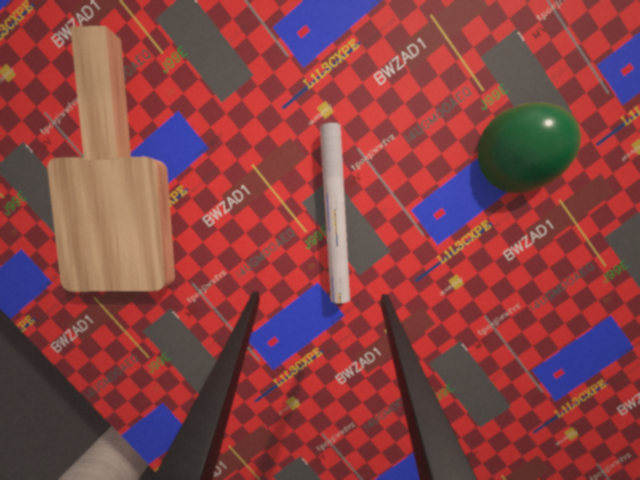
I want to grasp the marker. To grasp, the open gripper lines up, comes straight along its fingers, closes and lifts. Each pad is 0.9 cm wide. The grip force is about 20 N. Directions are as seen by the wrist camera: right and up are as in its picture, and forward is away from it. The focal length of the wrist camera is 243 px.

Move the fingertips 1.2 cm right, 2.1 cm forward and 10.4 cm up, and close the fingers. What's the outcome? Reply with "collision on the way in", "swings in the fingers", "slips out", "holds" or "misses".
misses

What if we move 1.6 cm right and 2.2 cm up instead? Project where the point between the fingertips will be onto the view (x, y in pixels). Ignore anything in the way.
(348, 256)

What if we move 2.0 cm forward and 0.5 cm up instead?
(320, 281)

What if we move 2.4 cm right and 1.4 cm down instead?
(362, 322)

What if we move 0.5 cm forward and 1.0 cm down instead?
(320, 312)

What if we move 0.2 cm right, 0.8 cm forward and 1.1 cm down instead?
(323, 312)

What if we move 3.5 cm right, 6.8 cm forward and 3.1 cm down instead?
(361, 314)

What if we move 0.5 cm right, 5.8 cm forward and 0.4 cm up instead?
(326, 275)

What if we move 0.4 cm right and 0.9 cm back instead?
(327, 300)
